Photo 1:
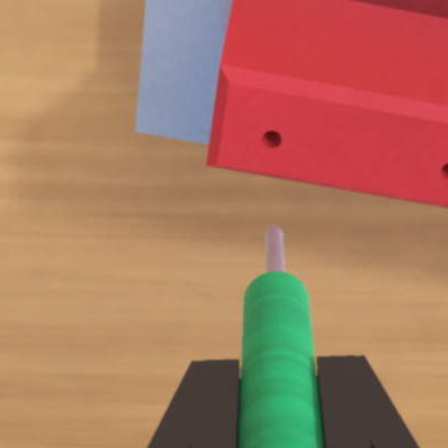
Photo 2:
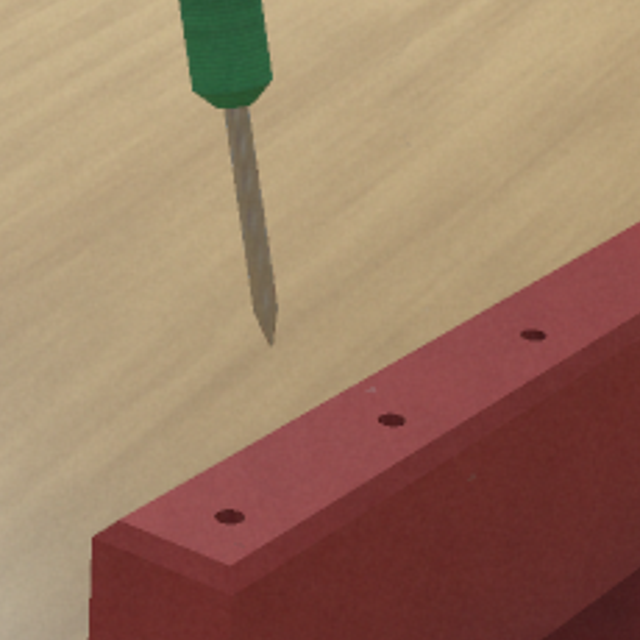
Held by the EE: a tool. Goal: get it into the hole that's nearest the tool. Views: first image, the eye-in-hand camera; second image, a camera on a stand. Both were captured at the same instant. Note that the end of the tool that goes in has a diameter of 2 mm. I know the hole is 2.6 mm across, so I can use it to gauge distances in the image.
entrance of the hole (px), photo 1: (272, 139)
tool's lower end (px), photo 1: (273, 225)
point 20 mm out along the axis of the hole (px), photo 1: (262, 227)
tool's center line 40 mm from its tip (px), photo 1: (279, 389)
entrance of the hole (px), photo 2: (229, 516)
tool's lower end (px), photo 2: (271, 345)
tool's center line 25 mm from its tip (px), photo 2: (227, 47)
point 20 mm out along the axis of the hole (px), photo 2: (241, 298)
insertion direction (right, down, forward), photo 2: [-0.07, 0.93, 0.36]
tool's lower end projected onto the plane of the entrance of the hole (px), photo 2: (261, 519)
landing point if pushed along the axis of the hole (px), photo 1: (280, 156)

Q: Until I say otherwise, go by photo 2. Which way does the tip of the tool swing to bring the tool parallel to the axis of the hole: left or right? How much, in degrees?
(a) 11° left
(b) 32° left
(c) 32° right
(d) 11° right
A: a

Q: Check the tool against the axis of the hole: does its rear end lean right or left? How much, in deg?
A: left, 11°

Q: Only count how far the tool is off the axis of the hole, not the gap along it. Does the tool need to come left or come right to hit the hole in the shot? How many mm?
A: Left, 2.6 mm

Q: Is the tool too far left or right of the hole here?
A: right

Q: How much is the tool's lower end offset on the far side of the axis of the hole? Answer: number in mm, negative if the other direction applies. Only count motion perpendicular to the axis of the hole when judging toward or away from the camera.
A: -0.1

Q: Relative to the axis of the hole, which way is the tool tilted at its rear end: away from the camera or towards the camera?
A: away

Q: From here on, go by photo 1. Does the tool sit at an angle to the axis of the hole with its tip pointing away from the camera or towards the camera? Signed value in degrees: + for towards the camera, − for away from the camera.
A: -14

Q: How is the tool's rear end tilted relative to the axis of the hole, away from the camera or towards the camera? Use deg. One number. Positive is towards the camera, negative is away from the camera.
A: 14
